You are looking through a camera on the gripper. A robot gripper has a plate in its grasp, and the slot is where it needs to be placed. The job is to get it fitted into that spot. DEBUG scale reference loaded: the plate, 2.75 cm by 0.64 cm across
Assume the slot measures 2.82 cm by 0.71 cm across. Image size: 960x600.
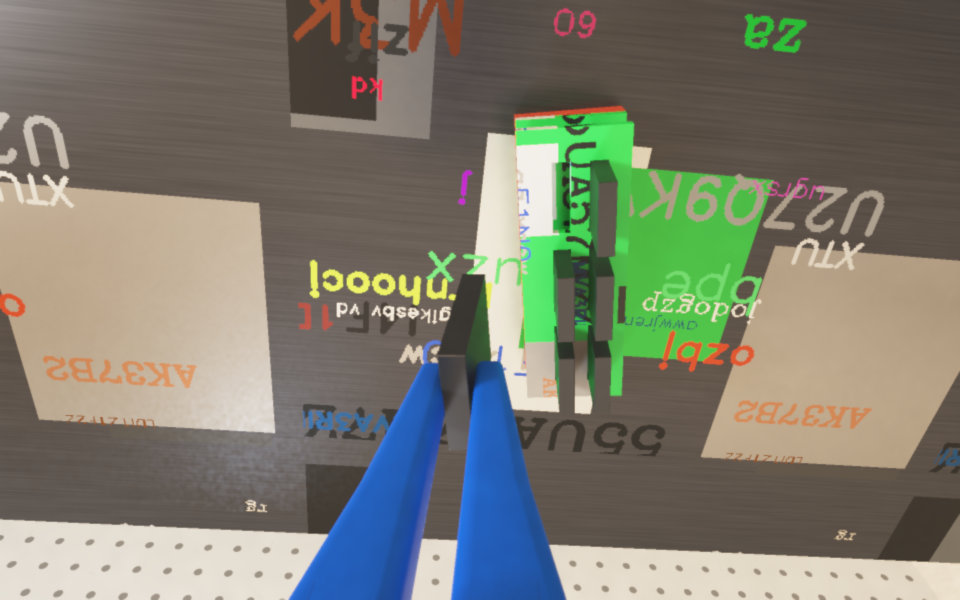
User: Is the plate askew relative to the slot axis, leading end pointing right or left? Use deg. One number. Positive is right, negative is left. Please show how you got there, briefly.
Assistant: Leading end at (477, 316)
30 mm back along its center line: (462, 379)
If it were straight, that would be at (471, 379)
The difference has a component of 8.7 px left
At about 4.09 px/mm, that's 8.7 / 4.09 = 2.1 mm
Its back end leans asin(2.1 / 30) = 4° that way, so its leading end points right
Answer: 4
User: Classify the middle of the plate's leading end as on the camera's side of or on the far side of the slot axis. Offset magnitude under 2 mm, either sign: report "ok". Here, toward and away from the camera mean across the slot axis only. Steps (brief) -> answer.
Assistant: Leading end at (477, 316), slot at (561, 198)
Gap along the axis ≈ 74.0 mm
Pushed straight in, it lands at (486, 218)
Its miss has a component of 16.6 px away from the camera
Scale that way ≈ 2.47 px/mm
Offset = 16.6 / 2.47 = 6.7 mm
Answer: Far side
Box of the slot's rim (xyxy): [551, 161, 570, 233]
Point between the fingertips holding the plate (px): (463, 375)
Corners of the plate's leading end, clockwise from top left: (462, 273), (485, 273), (491, 356), (470, 356)
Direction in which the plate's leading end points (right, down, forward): [0.12, -0.49, 0.86]
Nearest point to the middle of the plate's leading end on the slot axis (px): (578, 292)
